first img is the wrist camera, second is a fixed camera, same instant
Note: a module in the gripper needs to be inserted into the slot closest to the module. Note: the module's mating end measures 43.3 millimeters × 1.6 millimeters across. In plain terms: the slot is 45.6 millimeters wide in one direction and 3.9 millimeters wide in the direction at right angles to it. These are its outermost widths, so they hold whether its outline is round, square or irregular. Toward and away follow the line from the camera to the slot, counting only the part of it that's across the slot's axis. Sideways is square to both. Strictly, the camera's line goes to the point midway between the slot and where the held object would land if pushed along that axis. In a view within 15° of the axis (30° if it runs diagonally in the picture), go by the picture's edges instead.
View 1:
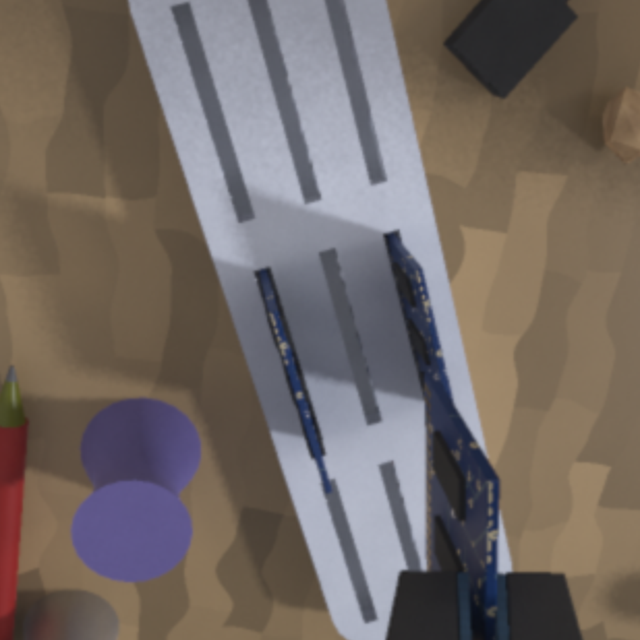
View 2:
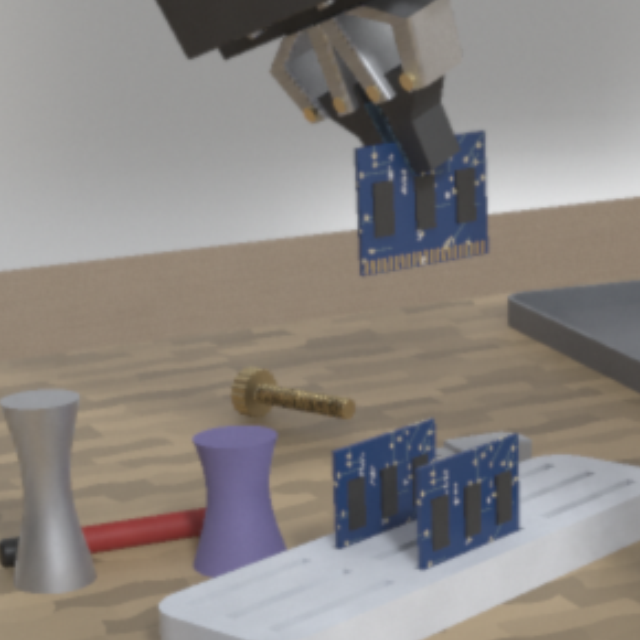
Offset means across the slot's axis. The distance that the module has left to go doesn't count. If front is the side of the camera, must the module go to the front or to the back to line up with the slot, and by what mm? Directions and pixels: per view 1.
To the back, 0.9 mm.
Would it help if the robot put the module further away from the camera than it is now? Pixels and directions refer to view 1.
Yes
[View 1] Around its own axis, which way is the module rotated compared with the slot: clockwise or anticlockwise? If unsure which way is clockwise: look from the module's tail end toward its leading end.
clockwise
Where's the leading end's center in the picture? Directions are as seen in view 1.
(430, 497)
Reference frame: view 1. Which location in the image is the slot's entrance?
(351, 340)
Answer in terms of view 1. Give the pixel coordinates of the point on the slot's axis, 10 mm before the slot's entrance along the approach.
(358, 355)
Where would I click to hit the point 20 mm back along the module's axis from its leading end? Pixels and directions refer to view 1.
(462, 567)
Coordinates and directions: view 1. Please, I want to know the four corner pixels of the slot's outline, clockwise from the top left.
(318, 252), (335, 247), (382, 421), (367, 426)
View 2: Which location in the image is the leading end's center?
(425, 264)
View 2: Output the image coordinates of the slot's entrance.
(428, 537)
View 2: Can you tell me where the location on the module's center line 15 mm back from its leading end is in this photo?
(423, 210)
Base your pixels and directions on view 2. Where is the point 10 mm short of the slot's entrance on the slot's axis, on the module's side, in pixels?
(427, 504)
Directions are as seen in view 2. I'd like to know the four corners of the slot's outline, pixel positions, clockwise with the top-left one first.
(370, 557), (472, 516), (483, 518), (380, 560)
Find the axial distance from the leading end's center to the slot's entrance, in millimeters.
78.4
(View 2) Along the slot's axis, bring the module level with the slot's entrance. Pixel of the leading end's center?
(433, 537)
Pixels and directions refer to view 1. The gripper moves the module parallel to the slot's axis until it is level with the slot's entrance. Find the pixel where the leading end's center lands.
(354, 335)
